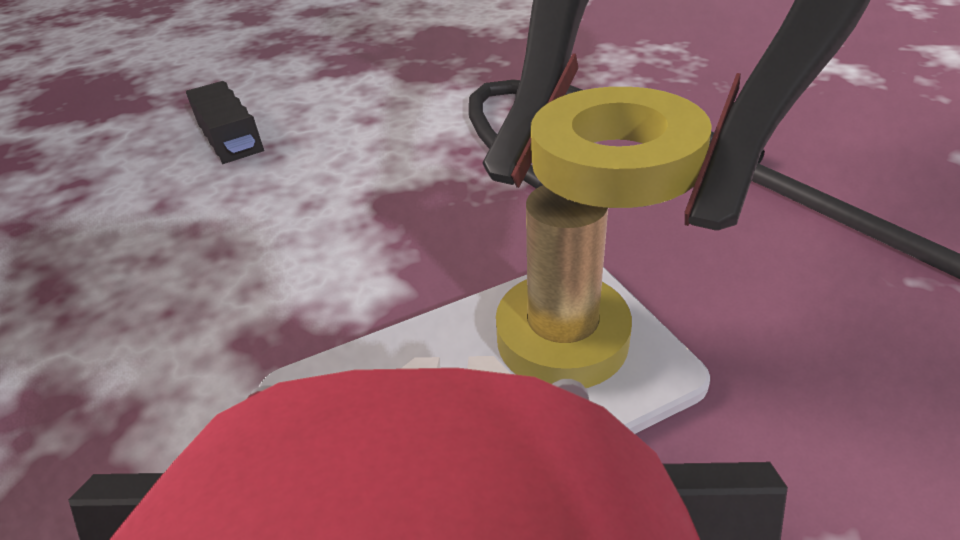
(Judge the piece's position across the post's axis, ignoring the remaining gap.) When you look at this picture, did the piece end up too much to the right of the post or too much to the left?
right
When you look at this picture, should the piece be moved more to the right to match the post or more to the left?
left
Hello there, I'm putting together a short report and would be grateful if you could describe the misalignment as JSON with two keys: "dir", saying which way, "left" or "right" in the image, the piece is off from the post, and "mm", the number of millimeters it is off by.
{"dir": "right", "mm": 9.7}
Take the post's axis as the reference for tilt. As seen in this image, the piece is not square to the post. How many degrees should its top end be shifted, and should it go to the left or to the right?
2 degrees, to the right
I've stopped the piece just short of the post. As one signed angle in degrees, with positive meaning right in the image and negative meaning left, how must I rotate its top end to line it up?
2°
